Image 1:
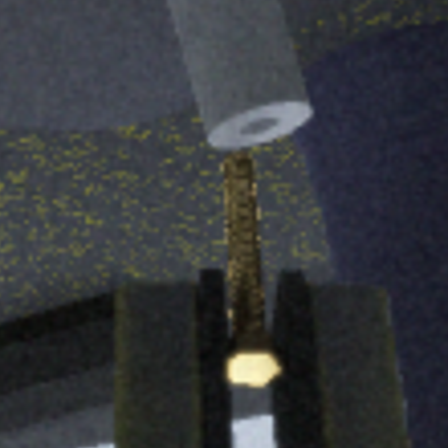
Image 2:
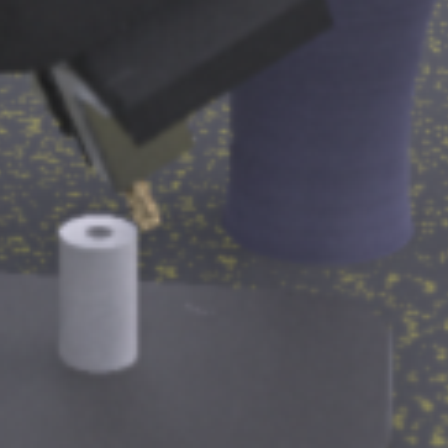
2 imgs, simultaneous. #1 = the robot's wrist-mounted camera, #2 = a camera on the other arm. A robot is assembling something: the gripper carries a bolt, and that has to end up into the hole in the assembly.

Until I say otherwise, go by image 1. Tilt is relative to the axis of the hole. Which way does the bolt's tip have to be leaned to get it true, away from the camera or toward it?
Toward
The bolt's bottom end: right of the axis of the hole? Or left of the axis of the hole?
Left
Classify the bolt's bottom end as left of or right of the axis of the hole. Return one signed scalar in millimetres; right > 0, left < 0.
-2.8
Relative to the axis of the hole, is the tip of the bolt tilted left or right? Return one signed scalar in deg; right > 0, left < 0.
+8
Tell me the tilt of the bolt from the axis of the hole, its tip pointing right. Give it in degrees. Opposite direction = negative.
+8
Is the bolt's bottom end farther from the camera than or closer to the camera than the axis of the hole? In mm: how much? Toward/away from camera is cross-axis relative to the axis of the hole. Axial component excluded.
5.7 mm farther
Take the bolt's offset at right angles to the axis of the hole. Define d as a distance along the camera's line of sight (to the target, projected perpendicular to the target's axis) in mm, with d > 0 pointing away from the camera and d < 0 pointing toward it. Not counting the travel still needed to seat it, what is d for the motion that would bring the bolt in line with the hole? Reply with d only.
-5.7
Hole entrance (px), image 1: (259, 126)
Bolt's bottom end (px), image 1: (238, 161)
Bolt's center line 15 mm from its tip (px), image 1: (246, 284)
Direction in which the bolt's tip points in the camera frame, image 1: [0.00, -0.78, 0.62]
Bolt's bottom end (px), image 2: (148, 221)
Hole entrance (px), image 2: (98, 232)
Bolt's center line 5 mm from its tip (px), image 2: (137, 195)
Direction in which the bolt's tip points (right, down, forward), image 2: [0.28, 0.71, 0.65]
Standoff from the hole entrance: 0.8 mm
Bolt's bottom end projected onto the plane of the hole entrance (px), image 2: (148, 227)
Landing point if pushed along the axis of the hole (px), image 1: (235, 153)
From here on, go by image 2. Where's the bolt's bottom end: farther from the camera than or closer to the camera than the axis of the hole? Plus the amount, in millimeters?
1.6 mm farther
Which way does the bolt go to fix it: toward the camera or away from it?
Toward the camera, 1.6 mm.
